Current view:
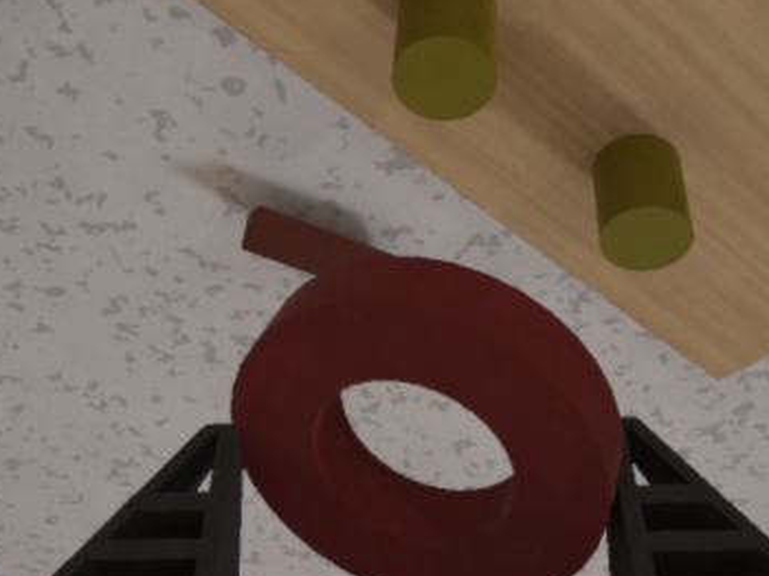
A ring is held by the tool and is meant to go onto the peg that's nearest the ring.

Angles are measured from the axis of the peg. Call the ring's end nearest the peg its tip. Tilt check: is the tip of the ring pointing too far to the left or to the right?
right
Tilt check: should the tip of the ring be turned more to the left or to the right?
left
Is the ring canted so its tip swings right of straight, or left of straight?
Right
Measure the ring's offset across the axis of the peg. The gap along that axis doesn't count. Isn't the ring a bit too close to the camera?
No
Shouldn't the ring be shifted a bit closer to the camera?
Yes
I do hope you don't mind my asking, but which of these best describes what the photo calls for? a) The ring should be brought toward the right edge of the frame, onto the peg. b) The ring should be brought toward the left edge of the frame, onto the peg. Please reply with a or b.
b
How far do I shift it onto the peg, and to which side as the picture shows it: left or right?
0.8 mm to the left
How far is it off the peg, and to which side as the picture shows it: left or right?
0.8 mm to the right
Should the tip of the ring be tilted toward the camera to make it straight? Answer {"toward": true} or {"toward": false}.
{"toward": true}
